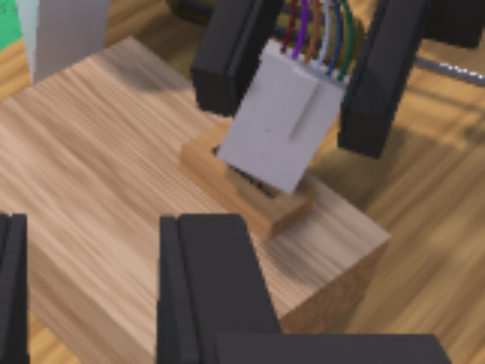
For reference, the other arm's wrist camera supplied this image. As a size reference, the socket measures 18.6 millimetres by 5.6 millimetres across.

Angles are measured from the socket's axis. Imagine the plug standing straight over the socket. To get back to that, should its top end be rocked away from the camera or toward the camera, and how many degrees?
Toward the camera, 6.5 degrees.
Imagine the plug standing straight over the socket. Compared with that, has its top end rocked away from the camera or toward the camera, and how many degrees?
Away from the camera, 6.5 degrees.
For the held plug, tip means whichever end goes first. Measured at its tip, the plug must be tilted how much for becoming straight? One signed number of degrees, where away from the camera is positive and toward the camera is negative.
+6.5°
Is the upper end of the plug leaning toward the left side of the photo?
No
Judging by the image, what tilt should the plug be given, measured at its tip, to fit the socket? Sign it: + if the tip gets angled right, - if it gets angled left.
9.0°
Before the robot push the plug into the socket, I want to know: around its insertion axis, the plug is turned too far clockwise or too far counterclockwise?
Too far counterclockwise
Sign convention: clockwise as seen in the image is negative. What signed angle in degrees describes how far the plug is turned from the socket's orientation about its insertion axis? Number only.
24.7
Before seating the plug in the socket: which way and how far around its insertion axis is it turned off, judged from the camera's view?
counterclockwise 24.7°
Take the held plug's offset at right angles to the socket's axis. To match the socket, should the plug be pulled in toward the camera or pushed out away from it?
Pushed out
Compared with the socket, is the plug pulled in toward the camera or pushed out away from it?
Pulled in
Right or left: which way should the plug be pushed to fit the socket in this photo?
It should be pushed to the left.
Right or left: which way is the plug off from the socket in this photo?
It's off to the right.
